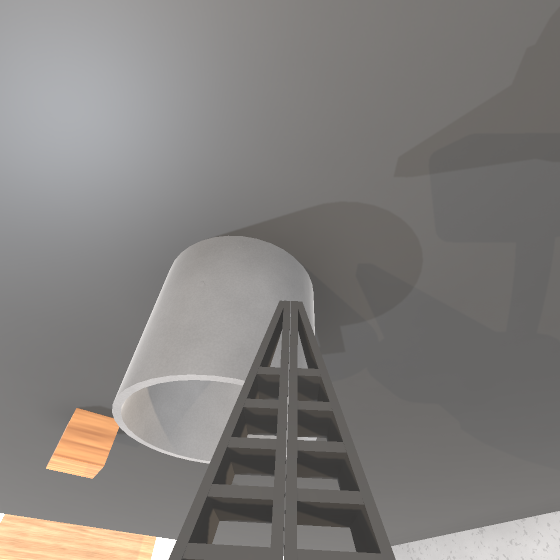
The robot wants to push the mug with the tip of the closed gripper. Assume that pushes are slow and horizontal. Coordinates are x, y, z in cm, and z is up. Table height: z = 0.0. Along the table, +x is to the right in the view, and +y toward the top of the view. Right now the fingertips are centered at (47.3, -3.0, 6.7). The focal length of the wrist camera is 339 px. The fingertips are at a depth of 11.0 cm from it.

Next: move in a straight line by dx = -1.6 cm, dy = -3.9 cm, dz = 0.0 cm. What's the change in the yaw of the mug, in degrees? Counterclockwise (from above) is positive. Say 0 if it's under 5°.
0

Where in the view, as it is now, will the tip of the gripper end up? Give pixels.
(249, 373)

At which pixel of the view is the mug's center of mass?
(236, 345)

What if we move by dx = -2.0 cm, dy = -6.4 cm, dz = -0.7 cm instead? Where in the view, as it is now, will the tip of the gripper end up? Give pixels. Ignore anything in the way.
(244, 388)

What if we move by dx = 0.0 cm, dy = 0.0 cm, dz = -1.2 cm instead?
(291, 283)

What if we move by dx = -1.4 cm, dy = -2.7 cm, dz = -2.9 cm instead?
(258, 300)
